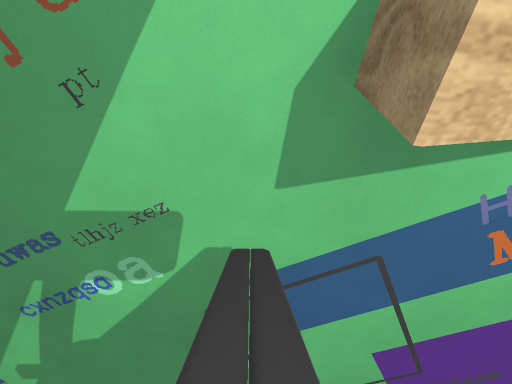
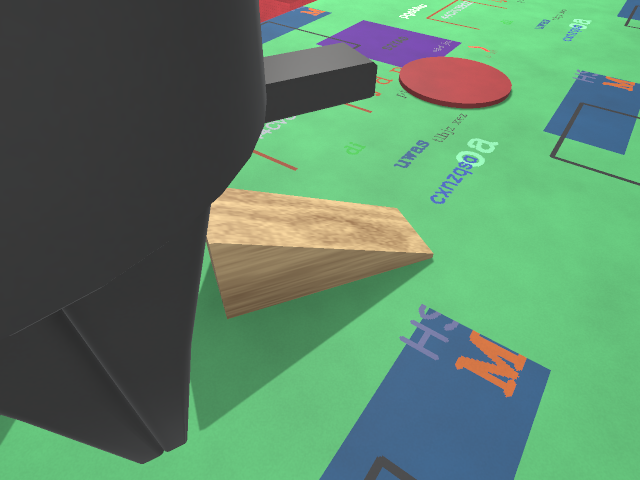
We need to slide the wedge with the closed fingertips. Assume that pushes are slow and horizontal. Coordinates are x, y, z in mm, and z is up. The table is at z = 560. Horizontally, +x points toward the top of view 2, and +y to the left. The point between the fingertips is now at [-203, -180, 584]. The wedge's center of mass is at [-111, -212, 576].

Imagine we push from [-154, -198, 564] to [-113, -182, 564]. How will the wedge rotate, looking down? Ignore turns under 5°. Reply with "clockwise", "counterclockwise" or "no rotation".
clockwise
